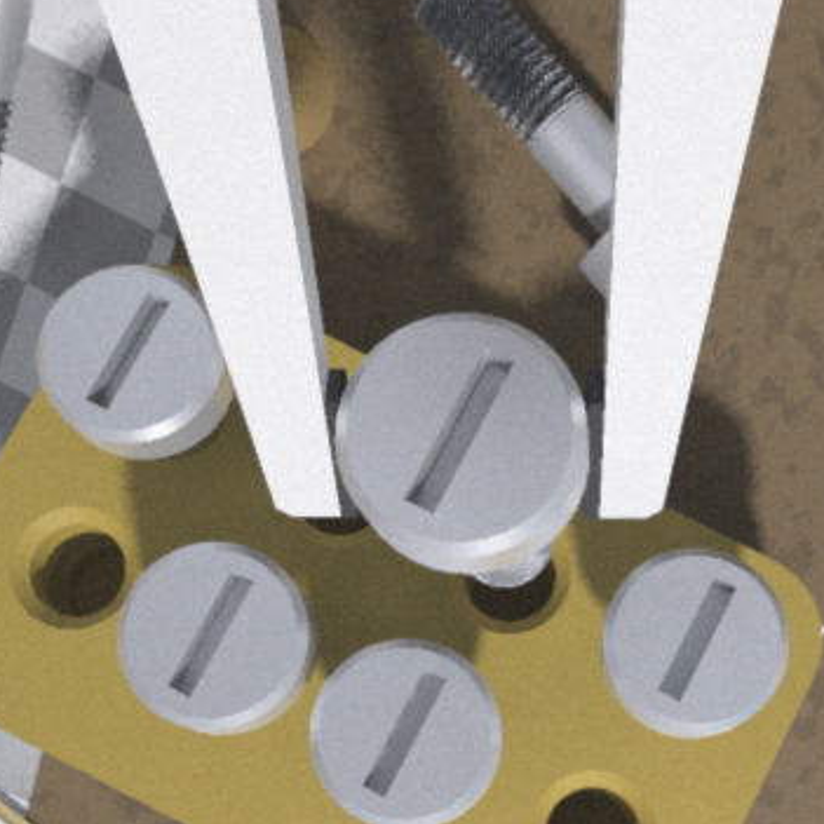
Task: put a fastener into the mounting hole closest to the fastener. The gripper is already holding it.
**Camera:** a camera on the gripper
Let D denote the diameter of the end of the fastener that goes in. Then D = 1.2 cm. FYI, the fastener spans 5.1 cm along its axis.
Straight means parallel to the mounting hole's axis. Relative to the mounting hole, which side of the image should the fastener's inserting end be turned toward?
Left
